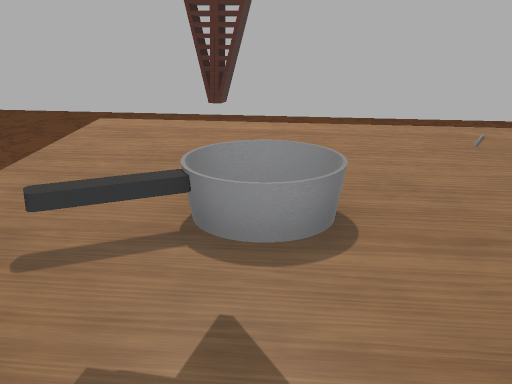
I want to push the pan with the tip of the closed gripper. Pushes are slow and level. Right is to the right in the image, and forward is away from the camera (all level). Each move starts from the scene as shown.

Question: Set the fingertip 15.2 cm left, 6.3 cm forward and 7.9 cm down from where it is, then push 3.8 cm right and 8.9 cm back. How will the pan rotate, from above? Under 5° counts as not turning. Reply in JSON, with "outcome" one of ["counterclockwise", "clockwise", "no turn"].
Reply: {"outcome": "counterclockwise"}

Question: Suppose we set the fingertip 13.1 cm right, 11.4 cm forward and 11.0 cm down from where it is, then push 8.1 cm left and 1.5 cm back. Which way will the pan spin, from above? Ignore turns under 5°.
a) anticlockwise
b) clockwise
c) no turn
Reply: c

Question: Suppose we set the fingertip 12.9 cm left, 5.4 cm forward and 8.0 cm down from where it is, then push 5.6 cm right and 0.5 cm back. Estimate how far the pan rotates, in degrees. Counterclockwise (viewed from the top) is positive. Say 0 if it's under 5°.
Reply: 10

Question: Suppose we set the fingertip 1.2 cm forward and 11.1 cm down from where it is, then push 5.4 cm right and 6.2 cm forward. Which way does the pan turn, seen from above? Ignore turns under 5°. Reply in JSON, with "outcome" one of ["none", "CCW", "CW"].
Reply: {"outcome": "CCW"}

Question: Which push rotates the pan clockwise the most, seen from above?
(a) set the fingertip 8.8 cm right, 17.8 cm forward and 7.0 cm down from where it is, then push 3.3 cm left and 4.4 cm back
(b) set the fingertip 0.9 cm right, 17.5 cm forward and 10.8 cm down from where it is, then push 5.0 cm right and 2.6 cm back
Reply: (b)

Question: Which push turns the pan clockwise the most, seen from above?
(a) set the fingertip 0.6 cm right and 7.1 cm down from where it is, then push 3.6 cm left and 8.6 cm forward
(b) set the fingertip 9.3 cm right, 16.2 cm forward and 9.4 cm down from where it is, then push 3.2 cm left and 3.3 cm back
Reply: (a)

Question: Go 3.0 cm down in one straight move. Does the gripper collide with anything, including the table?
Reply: No.

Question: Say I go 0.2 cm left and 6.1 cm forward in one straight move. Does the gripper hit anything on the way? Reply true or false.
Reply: false
